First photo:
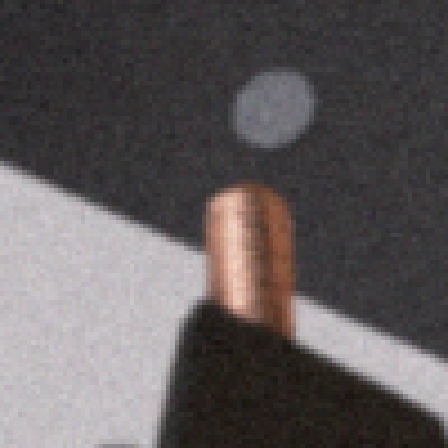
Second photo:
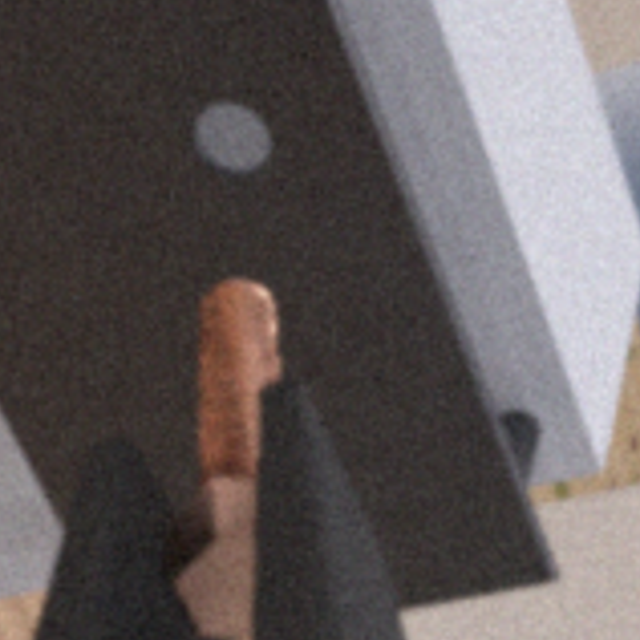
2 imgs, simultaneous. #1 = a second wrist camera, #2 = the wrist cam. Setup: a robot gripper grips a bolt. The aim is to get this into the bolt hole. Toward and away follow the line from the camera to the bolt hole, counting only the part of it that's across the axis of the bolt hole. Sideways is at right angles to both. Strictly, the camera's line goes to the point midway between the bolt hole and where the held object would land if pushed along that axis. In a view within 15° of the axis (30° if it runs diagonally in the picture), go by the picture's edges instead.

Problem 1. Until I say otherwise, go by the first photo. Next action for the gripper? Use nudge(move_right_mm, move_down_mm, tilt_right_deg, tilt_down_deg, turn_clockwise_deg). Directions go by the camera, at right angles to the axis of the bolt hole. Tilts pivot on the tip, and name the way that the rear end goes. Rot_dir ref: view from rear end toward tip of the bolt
nudge(6.9, -0.2, 12, -9, 0)
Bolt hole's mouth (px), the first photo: (276, 112)
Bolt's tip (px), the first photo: (248, 218)
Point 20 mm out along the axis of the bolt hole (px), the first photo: (338, 202)
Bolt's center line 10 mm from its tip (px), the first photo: (250, 293)
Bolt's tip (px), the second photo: (237, 311)
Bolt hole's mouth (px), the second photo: (231, 141)
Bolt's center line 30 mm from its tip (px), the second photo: (243, 535)
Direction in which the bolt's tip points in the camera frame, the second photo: [-0.03, -0.64, 0.77]
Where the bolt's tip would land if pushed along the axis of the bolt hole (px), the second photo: (295, 191)
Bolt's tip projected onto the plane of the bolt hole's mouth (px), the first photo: (190, 121)

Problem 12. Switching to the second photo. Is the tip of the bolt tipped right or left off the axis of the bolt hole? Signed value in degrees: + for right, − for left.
-13.4

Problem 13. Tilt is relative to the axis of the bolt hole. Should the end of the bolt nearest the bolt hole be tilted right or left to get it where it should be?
right

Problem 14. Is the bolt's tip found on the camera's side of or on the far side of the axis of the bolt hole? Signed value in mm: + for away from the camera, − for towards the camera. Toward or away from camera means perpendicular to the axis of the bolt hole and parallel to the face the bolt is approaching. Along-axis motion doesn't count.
1.3

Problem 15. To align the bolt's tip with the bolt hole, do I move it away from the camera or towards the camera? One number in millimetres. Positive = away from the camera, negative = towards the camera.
-1.3
